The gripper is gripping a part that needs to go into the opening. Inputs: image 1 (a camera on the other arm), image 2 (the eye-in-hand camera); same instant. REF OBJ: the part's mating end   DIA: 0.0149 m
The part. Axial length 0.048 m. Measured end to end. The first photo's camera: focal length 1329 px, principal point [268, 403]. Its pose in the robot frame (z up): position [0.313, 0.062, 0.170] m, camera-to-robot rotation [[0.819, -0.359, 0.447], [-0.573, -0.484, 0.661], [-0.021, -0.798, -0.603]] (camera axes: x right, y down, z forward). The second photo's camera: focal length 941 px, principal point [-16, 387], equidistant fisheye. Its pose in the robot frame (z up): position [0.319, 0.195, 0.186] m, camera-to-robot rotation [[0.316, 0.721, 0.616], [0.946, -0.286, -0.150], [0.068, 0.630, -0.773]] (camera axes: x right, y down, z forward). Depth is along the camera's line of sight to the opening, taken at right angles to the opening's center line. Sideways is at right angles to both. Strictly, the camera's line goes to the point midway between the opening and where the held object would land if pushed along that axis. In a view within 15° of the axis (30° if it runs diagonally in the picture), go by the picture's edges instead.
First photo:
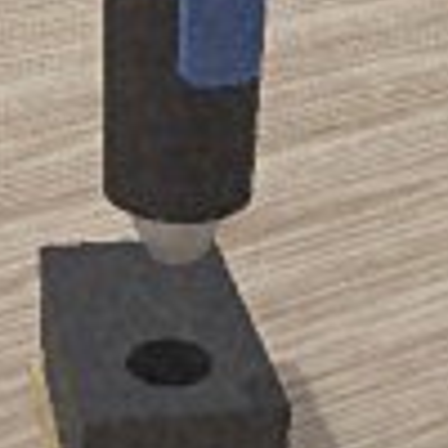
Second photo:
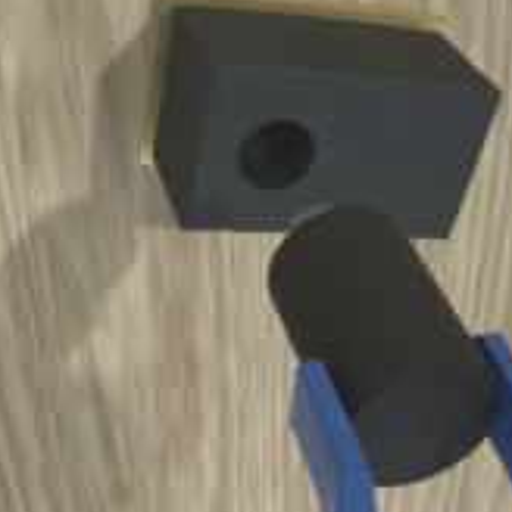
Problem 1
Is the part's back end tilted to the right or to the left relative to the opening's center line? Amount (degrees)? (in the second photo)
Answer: 0.2° right
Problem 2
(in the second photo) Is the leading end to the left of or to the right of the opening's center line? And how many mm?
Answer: 0.4 mm left
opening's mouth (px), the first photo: [170, 362]
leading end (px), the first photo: [175, 250]
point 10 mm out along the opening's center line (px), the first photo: [171, 315]
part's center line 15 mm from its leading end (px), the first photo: [178, 169]
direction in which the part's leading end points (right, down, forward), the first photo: [-0.07, 0.81, 0.58]
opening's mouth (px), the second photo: [276, 155]
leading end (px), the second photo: [315, 226]
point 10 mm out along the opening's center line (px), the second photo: [293, 184]
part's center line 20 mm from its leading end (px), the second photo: [356, 300]
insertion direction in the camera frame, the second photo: [-0.06, -0.70, 0.71]
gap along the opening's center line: 23.3 mm
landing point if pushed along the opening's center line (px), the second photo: [274, 156]
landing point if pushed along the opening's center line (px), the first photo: [171, 363]
